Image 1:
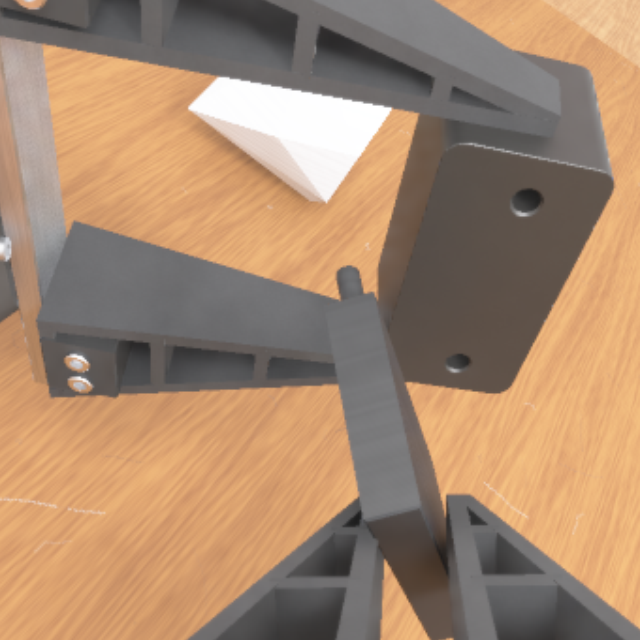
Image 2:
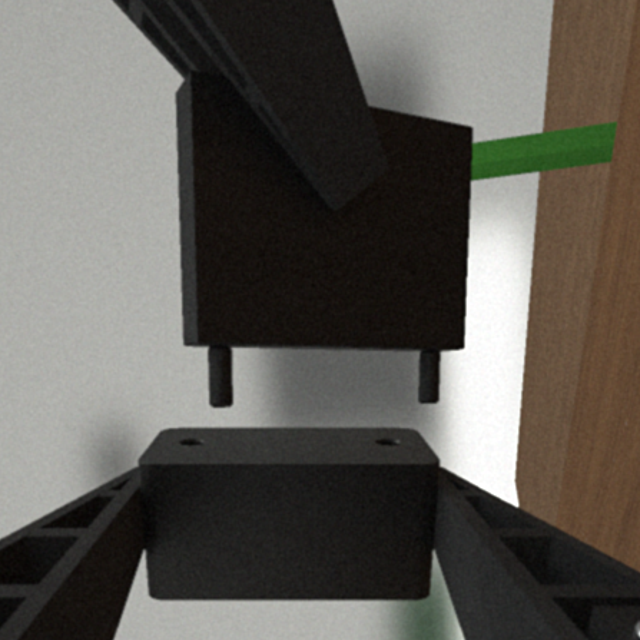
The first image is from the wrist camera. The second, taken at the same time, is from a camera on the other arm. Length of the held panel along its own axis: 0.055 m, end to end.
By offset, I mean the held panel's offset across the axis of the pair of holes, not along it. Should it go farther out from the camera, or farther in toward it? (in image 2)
Farther out from the camera, 23 mm.
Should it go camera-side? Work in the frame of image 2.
No.
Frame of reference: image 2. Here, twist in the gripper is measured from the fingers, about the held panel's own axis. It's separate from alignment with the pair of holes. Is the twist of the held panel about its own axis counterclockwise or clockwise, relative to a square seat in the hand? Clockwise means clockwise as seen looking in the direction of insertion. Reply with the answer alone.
counterclockwise
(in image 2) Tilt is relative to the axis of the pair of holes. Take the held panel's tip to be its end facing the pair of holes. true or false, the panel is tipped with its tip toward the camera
true
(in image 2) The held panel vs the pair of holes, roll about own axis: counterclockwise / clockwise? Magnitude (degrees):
counterclockwise, 25°
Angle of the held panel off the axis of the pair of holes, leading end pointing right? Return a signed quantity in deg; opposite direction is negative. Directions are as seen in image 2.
+1
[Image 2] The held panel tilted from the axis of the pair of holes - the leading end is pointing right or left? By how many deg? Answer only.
right, 1°
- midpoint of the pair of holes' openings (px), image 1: (488, 291)
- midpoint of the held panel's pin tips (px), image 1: (376, 350)
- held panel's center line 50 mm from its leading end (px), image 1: (421, 561)
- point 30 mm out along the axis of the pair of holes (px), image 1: (498, 402)
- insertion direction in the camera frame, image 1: [-0.02, -0.86, 0.50]
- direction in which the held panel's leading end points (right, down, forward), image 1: [-0.19, -0.87, 0.47]
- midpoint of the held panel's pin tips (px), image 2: (332, 405)
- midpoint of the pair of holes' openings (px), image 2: (290, 442)
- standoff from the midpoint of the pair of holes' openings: 1.4 cm
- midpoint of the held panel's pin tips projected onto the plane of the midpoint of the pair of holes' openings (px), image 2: (331, 469)
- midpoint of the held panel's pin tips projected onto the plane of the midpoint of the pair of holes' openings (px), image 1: (376, 302)
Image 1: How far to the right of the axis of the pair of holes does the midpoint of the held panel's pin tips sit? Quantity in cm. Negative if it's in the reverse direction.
-2.4
